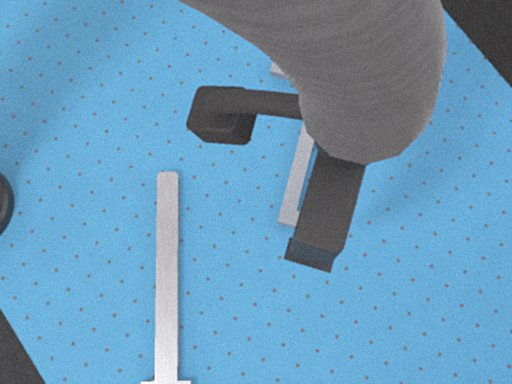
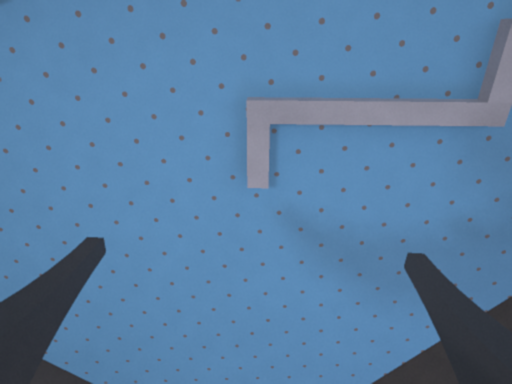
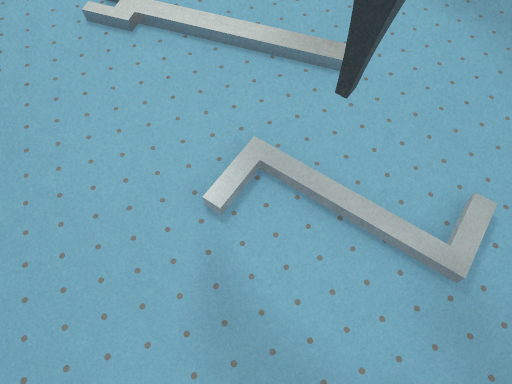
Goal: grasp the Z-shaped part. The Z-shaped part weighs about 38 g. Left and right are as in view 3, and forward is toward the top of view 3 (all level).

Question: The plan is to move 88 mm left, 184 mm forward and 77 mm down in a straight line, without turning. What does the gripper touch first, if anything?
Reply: Nothing
